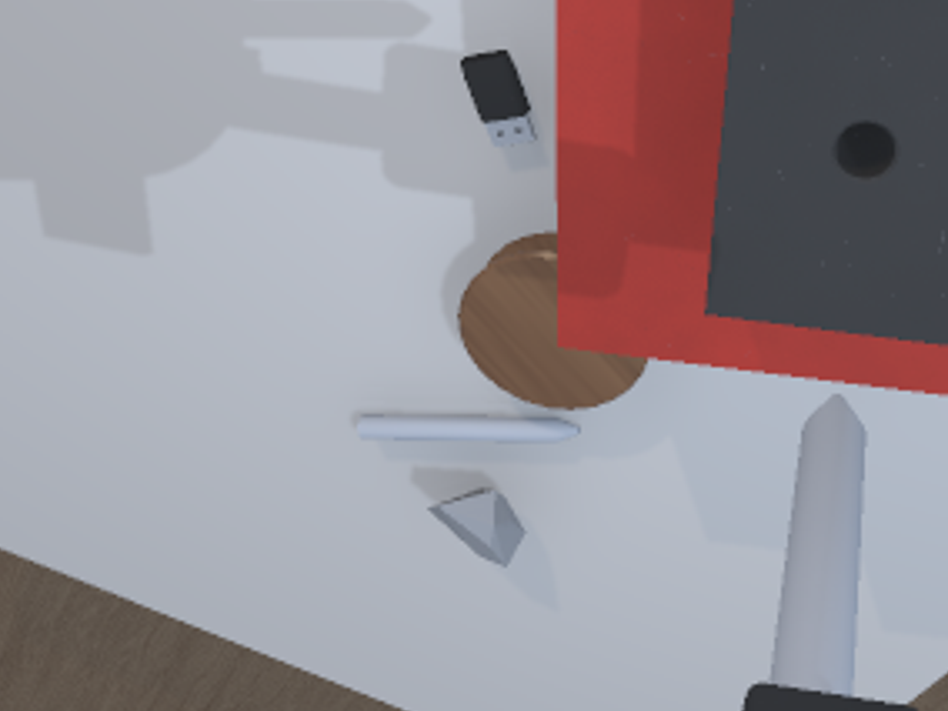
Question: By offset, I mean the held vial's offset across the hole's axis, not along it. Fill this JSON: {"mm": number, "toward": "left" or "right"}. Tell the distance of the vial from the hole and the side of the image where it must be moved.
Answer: {"mm": 5.8, "toward": "right"}
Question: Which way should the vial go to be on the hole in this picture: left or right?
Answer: right
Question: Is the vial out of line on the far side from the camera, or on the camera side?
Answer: On the far side from the camera, 3.0 mm.
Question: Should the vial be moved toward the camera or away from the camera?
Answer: toward the camera
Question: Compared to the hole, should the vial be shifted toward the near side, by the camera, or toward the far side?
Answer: Toward the near side, 3.0 mm.
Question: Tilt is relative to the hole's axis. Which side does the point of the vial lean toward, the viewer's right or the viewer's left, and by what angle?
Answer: The viewer's right, 3°
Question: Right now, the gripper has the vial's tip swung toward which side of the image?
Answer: Right
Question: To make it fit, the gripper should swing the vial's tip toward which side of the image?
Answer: Left
